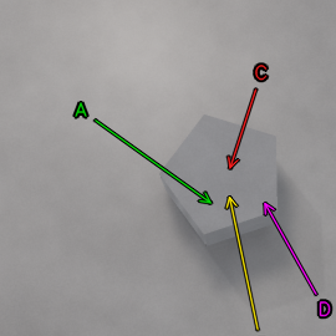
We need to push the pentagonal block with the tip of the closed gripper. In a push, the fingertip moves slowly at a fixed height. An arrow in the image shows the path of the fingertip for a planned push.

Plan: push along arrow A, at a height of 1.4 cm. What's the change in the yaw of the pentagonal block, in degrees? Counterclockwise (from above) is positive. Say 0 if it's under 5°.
30
